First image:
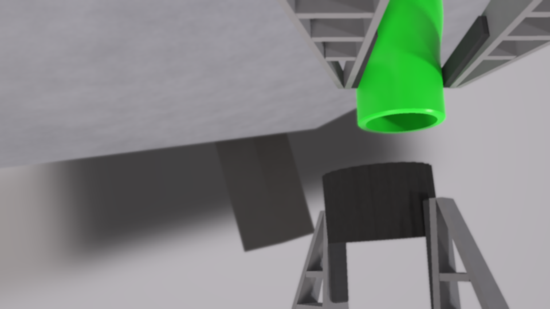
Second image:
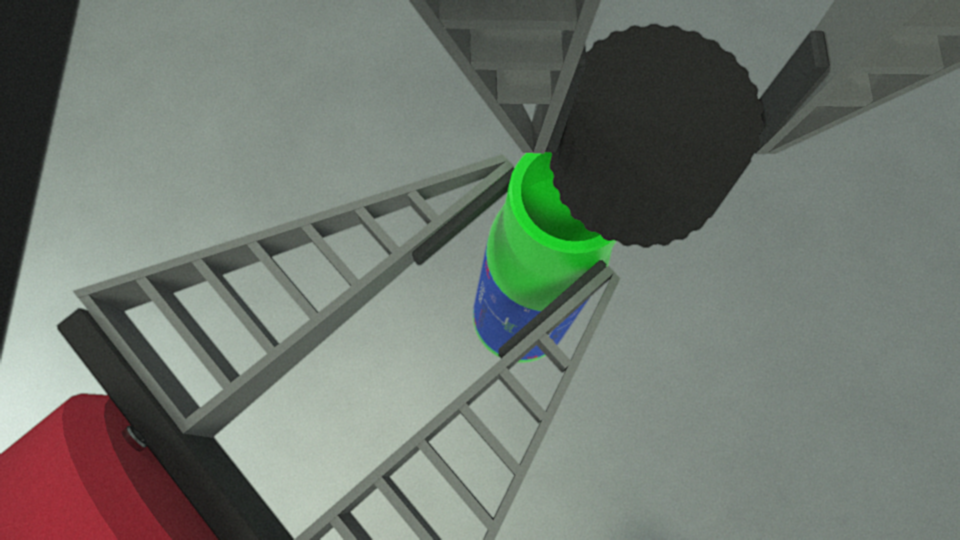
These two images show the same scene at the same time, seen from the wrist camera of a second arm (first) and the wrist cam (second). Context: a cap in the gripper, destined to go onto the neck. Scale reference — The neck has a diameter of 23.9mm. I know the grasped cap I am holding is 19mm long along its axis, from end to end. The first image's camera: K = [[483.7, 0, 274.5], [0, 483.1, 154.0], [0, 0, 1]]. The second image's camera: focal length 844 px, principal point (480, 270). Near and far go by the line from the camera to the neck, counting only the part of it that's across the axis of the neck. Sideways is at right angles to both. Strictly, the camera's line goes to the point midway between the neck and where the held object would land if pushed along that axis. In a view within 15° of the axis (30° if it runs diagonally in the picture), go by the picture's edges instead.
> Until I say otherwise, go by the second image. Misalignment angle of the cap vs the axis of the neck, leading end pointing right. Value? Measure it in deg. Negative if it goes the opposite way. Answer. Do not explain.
3
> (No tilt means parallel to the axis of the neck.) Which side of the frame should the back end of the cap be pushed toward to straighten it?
Right
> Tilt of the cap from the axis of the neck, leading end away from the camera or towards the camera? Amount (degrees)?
Towards, 2°
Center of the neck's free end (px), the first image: (401, 123)
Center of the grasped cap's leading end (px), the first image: (375, 172)
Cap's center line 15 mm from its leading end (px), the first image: (381, 224)
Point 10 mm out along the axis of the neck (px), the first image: (403, 157)
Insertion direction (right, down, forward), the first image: [-0.01, -0.98, 0.21]
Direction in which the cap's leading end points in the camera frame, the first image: [-0.07, -0.98, 0.20]
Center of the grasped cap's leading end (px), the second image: (637, 165)
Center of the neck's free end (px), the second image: (572, 192)
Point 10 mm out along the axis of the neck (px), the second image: (581, 170)
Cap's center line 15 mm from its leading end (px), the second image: (657, 121)
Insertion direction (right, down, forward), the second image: [-0.06, 0.30, 0.95]
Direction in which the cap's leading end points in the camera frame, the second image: [-0.03, 0.35, 0.94]
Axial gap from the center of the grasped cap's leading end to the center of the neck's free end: 12.7 mm
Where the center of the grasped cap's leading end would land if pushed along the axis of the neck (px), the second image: (621, 194)
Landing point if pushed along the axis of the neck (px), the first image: (373, 129)
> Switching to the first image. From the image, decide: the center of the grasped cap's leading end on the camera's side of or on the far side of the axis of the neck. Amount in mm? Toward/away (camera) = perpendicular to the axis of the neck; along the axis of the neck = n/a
Far side, 5.3 mm
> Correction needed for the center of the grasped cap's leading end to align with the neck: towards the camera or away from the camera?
Towards
